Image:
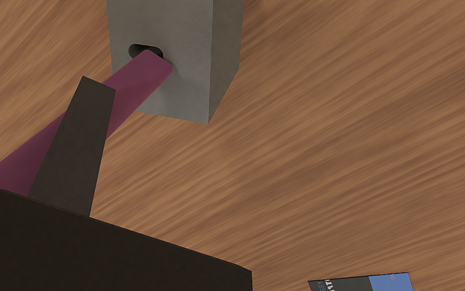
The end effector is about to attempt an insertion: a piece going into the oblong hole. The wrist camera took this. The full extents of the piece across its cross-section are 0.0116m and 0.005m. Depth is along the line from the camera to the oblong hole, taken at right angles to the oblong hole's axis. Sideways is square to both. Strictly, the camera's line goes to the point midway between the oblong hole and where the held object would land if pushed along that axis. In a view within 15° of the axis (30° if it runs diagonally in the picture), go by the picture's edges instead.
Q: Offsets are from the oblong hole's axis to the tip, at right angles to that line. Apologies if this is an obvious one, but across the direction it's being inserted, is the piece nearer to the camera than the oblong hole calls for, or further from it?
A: nearer
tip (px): [156, 63]
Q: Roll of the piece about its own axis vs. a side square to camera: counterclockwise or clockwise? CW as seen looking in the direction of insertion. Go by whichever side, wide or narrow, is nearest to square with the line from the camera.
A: counterclockwise
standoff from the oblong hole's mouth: 3 mm
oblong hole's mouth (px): [145, 53]
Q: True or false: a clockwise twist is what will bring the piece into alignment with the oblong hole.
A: False
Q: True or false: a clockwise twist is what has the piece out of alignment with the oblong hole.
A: True
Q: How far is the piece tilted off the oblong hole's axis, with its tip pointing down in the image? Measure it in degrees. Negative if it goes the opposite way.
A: 2
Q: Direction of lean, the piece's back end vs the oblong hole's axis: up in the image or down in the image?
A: up
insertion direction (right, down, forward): [0.23, -0.52, 0.82]
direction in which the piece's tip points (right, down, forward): [0.23, -0.48, 0.85]
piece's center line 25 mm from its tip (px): [123, 92]
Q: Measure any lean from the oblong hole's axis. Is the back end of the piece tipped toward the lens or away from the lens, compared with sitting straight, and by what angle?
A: Toward the lens, 2°
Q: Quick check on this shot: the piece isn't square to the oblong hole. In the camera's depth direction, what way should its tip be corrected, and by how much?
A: Toward the camera, 2°
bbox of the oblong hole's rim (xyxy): [128, 43, 163, 62]
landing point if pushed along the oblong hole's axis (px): [159, 59]
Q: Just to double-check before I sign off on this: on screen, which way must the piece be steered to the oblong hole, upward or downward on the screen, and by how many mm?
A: Upward, 5 mm
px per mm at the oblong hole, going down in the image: 3.1
